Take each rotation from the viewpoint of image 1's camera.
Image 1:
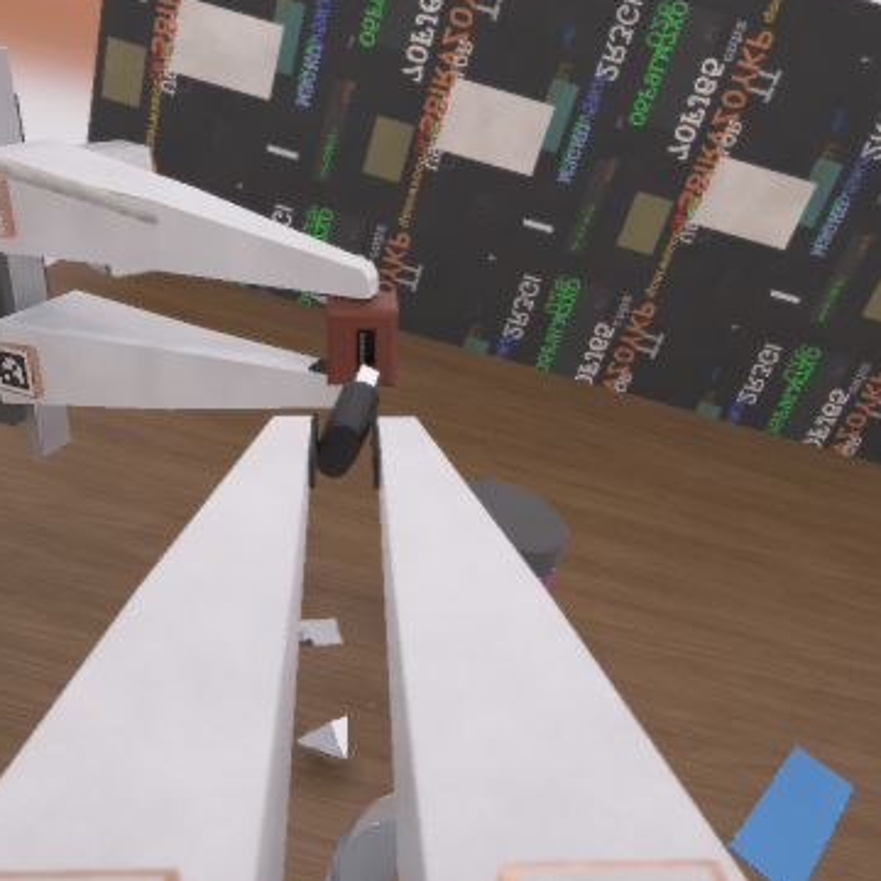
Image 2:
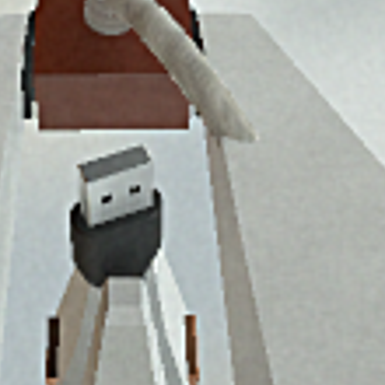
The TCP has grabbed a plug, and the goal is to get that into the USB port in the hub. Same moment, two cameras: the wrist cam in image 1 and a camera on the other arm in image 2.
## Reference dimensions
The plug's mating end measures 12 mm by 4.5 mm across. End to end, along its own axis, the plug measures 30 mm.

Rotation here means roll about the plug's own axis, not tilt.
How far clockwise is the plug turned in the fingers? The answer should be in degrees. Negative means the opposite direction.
+21
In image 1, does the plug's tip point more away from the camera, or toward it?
away
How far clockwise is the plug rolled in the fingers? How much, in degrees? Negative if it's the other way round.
+21
